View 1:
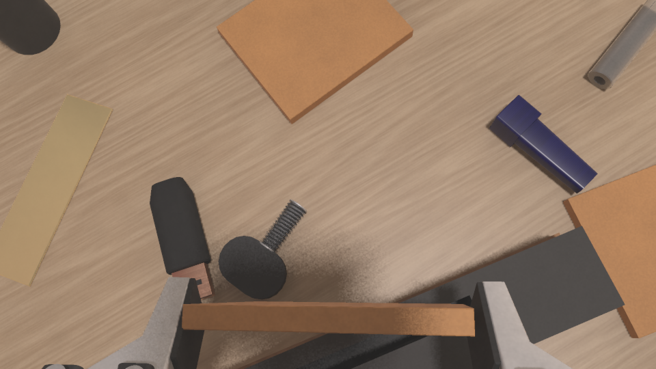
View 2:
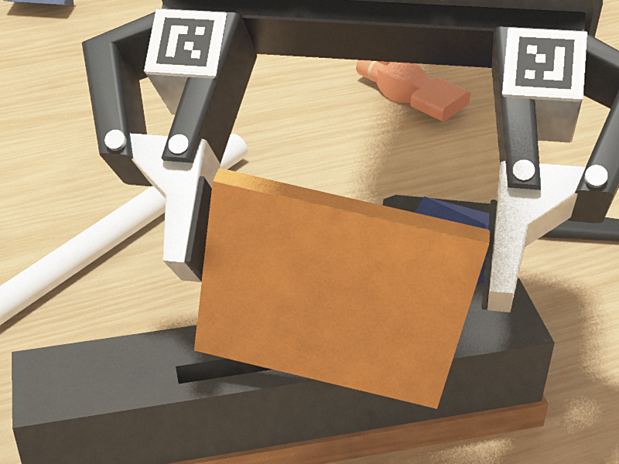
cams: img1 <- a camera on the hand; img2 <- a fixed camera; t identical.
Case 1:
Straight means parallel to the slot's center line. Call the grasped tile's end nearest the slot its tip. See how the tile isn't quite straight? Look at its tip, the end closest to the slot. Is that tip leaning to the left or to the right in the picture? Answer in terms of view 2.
Left

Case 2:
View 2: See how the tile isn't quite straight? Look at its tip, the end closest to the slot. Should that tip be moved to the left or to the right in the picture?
Right

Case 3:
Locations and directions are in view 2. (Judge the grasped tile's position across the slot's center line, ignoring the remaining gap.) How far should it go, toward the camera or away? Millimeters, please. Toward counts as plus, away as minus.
-10.2 mm

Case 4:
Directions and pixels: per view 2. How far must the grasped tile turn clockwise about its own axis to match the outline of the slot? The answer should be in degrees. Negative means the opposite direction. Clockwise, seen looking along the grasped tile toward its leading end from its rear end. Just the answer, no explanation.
-23

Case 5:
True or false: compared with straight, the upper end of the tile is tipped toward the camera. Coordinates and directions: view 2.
False

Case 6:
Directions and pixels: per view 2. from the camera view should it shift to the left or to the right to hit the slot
to the left

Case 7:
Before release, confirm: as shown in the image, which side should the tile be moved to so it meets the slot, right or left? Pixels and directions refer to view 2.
Left
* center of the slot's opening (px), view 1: (379, 345)
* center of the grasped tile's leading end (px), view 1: (356, 311)
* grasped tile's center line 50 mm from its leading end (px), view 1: (321, 319)
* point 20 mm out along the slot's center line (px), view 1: (381, 346)
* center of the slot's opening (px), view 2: (297, 356)
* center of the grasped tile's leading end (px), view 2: (316, 372)
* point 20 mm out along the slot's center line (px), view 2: (297, 298)
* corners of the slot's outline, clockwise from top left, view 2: (175, 366), (409, 330), (415, 347), (178, 384)
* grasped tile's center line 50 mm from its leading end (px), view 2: (351, 206)
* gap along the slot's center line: 5.4 mm
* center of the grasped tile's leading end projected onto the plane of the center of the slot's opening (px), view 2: (316, 387)
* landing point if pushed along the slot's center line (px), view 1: (356, 312)

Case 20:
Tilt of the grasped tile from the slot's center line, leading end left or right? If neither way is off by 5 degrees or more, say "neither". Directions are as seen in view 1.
right
